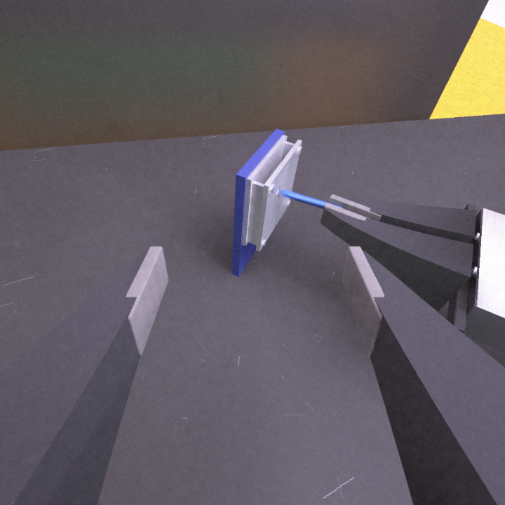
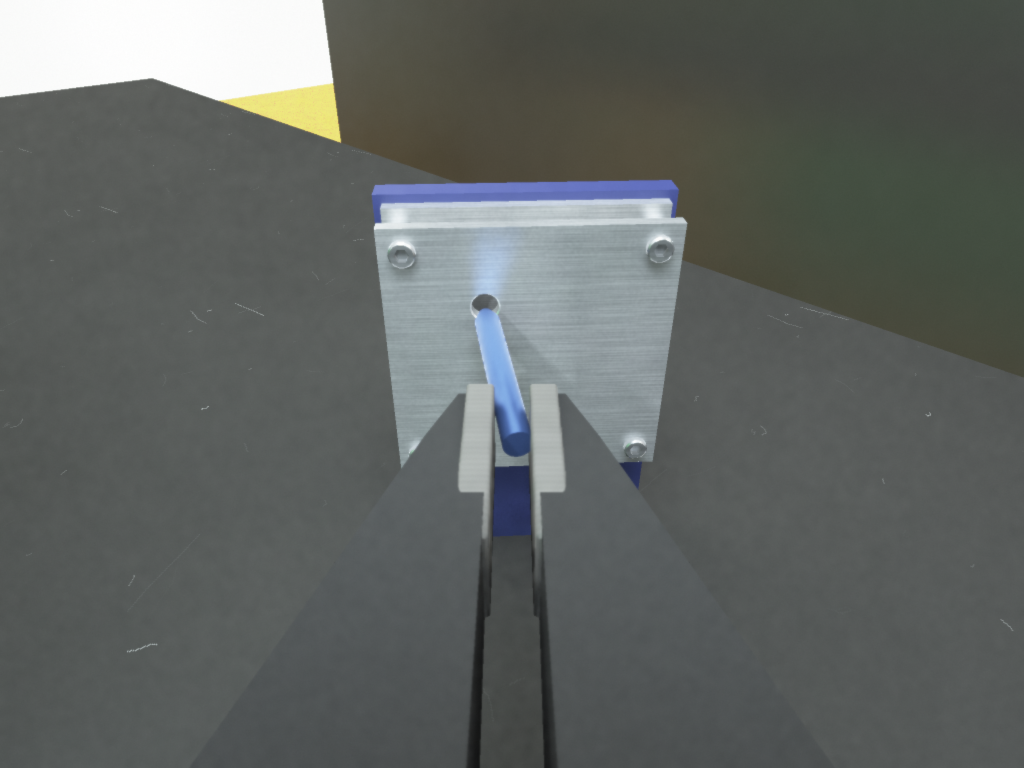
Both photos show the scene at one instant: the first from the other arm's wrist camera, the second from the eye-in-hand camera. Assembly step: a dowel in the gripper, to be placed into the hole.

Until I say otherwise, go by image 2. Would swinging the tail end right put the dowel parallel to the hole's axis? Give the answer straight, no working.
No

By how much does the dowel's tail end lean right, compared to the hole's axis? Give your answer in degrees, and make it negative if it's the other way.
6

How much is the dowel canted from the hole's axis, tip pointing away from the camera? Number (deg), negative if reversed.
-1

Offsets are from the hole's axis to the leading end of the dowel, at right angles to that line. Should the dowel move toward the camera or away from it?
toward

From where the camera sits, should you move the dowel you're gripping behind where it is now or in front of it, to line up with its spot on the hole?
In front

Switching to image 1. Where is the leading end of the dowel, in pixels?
(280, 191)

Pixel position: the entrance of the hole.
(278, 190)

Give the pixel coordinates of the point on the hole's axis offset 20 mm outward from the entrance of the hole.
(302, 198)

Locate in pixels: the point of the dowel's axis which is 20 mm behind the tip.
(305, 199)

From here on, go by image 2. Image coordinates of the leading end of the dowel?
(485, 314)

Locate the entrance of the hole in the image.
(485, 307)

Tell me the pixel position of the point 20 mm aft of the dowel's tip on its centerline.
(497, 361)

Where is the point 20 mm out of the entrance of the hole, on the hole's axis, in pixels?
(487, 351)

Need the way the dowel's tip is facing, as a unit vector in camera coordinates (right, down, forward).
[-0.15, -0.57, 0.81]

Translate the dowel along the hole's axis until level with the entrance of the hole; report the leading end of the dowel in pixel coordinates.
(485, 310)

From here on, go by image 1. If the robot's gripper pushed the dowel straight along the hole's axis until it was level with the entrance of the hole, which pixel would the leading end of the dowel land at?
(278, 191)
